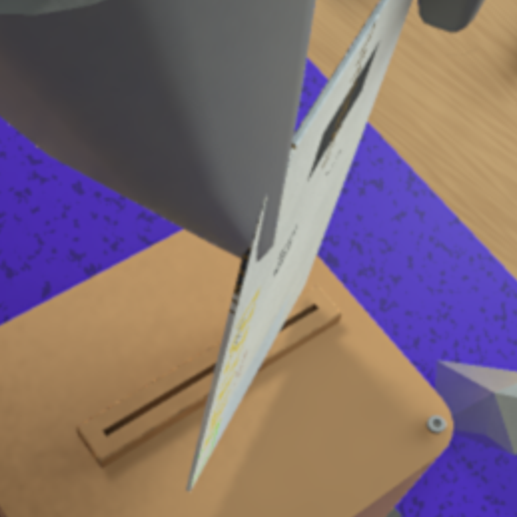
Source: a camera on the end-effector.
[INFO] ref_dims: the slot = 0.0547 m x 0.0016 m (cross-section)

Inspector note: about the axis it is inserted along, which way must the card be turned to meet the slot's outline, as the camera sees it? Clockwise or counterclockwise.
clockwise
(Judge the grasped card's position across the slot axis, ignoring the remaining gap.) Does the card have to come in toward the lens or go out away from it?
out
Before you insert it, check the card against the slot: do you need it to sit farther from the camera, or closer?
Farther
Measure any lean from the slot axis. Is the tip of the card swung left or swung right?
It's swung left.
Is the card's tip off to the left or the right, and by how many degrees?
The left, 2.4°
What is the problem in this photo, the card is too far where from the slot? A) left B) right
B
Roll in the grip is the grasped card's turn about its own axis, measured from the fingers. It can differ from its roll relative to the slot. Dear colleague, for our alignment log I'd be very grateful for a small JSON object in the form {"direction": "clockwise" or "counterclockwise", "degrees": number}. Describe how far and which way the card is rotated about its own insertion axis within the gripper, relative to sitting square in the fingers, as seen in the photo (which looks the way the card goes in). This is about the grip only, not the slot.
{"direction": "counterclockwise", "degrees": 9.9}
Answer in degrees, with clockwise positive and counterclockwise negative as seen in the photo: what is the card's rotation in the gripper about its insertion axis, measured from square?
-9.9°
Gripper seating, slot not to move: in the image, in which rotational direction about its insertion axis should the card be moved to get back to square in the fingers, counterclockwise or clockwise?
Clockwise
